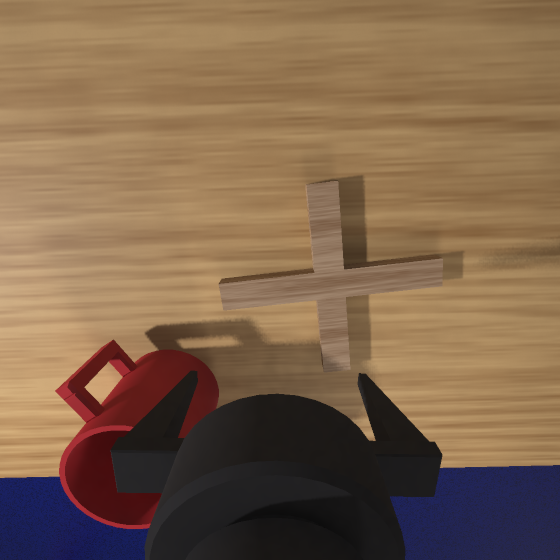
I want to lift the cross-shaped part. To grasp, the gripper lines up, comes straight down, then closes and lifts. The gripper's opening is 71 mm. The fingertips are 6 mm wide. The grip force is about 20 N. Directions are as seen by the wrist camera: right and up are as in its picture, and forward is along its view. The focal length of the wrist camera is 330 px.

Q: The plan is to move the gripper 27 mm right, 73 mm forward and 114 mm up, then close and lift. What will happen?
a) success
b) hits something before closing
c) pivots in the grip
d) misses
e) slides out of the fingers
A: d

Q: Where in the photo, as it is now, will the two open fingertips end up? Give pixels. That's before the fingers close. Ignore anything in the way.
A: [265, 172] and [372, 174]

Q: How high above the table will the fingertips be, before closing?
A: 16 mm

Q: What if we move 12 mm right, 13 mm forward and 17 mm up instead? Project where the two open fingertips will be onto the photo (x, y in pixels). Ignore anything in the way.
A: [230, 333] and [377, 335]

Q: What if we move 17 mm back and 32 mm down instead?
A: [186, 470] and [368, 472]
